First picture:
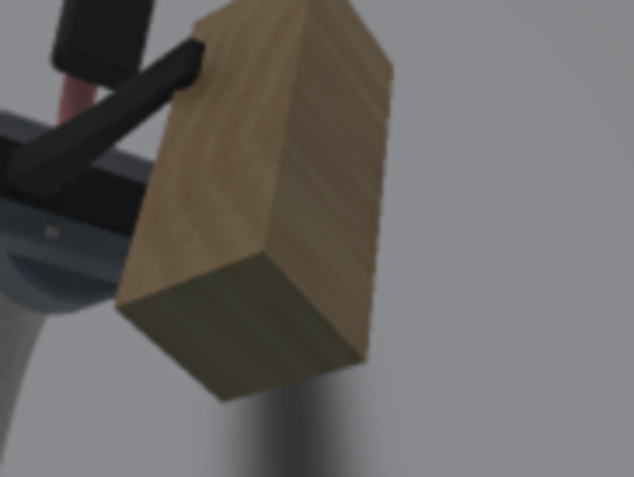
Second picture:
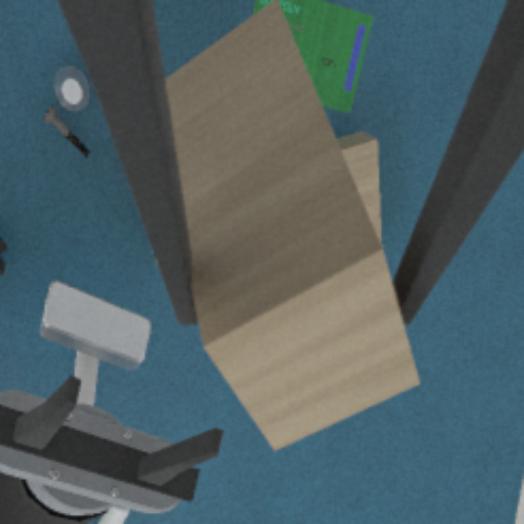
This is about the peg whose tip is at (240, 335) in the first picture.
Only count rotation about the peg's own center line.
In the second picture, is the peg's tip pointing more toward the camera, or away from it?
Away

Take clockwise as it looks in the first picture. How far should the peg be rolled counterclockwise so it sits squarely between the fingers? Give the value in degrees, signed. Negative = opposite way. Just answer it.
25

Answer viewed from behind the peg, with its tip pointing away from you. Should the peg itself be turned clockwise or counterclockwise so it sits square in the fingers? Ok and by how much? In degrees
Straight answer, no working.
25° clockwise

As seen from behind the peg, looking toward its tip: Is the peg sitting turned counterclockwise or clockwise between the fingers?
Counterclockwise

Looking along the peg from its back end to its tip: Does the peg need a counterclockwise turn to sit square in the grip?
No
